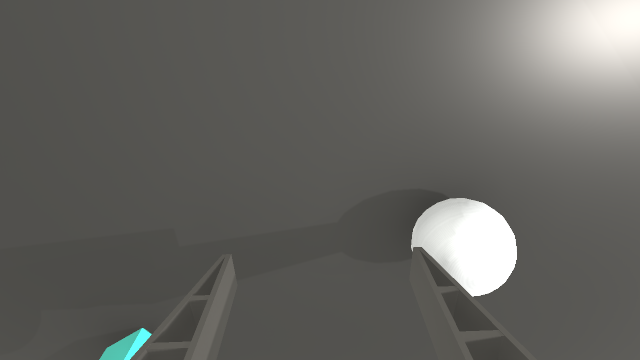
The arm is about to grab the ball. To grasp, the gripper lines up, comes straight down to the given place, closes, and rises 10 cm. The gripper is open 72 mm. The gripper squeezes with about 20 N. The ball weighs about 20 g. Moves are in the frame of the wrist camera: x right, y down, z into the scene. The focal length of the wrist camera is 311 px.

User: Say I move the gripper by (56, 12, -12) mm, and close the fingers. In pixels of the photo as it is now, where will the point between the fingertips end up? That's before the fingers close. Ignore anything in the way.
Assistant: (475, 308)

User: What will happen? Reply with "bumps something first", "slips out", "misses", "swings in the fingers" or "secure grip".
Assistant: misses
